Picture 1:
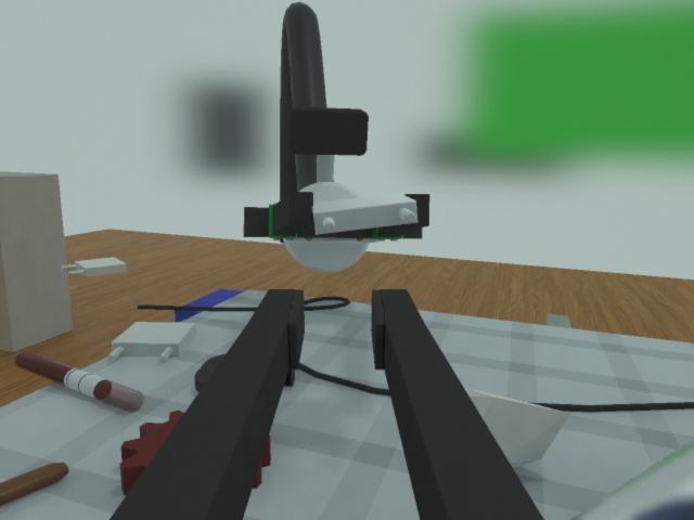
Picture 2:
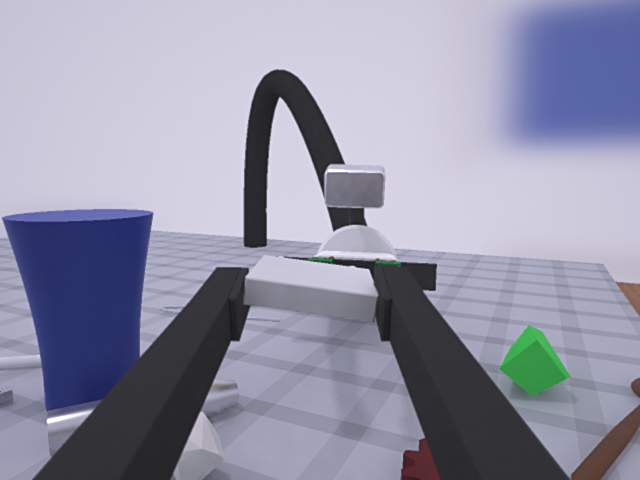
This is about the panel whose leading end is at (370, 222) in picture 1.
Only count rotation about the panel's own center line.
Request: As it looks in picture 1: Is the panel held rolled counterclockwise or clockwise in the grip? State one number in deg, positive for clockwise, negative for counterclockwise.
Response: -8
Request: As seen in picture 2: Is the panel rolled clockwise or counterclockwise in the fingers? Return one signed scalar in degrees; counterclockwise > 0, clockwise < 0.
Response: -8
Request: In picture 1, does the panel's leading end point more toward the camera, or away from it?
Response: toward
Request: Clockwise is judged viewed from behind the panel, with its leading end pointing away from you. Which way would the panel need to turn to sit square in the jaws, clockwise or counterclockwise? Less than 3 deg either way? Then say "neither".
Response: counterclockwise
